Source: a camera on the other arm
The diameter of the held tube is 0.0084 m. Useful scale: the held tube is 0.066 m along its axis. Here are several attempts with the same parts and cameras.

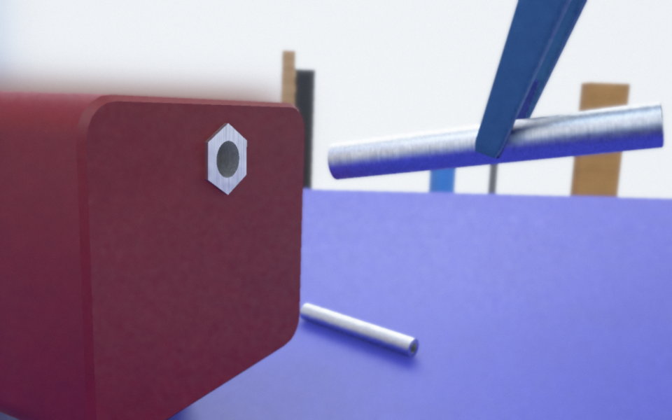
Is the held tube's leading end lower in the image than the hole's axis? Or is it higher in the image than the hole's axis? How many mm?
higher, 1.6 mm

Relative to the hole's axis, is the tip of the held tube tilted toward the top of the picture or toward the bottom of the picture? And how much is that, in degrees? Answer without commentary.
down, 10°

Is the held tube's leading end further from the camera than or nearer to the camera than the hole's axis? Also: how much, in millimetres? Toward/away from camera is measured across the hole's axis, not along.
further, 0.9 mm

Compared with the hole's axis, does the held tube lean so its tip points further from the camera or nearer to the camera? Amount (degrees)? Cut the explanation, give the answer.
nearer, 1°
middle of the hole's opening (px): x=228, y=159

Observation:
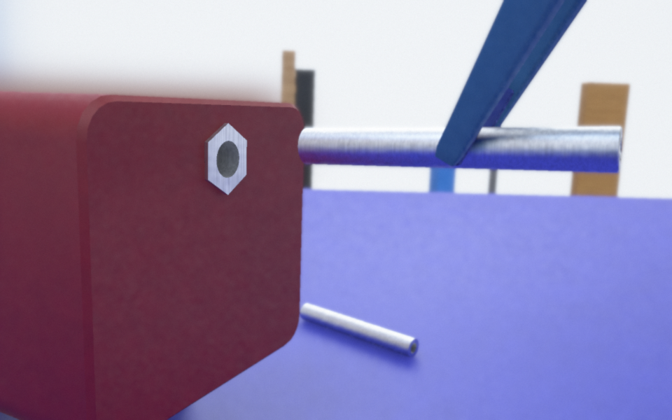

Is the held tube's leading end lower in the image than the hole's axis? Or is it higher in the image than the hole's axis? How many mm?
higher, 4.6 mm

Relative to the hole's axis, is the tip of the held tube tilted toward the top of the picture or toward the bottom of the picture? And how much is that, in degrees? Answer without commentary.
down, 3°

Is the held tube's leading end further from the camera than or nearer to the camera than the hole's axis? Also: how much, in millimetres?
nearer, 0.1 mm

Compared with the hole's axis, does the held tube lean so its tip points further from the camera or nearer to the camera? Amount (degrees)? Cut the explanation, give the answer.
further, 1°
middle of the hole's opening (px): x=228, y=159

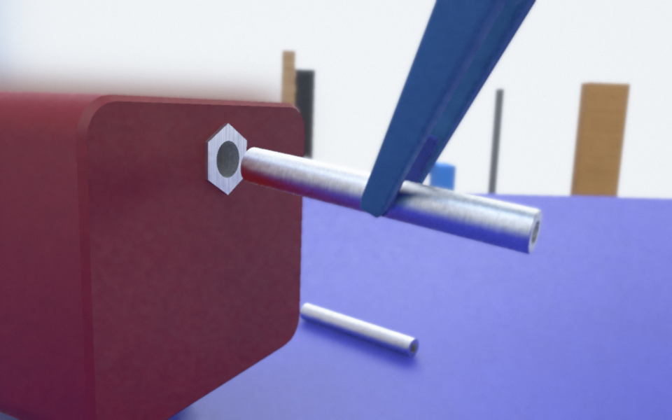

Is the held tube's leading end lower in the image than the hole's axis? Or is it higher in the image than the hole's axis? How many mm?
lower, 0.9 mm

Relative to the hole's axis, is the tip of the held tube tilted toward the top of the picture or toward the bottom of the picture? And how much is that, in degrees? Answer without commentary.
up, 7°

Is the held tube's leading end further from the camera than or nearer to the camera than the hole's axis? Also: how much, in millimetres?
nearer, 4.8 mm

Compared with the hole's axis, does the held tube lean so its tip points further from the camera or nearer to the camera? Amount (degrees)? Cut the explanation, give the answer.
further, 3°
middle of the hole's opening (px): x=228, y=159
